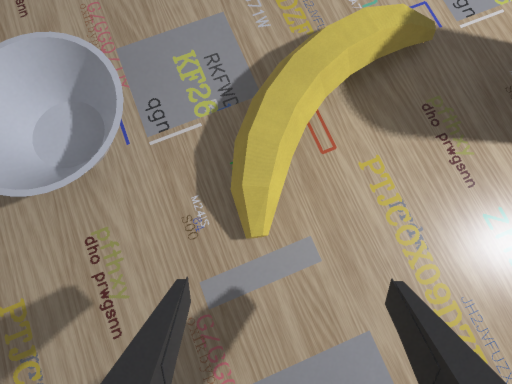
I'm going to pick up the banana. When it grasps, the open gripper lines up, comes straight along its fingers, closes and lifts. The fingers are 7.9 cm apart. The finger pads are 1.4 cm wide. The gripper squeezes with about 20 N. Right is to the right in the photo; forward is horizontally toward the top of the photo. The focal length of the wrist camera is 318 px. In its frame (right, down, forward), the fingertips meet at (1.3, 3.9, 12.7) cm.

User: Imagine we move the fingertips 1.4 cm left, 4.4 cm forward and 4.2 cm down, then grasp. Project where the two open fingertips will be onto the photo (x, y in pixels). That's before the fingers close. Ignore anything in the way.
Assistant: (183, 201) and (324, 202)

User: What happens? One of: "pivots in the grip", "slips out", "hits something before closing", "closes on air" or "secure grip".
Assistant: slips out

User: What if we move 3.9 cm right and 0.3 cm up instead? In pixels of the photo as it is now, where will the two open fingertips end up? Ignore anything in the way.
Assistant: (286, 290) and (490, 292)

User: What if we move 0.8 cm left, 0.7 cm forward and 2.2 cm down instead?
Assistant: (182, 270) and (350, 272)

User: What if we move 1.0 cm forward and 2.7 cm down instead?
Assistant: (202, 263) and (363, 265)

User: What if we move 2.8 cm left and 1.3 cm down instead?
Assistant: (132, 287) and (312, 289)
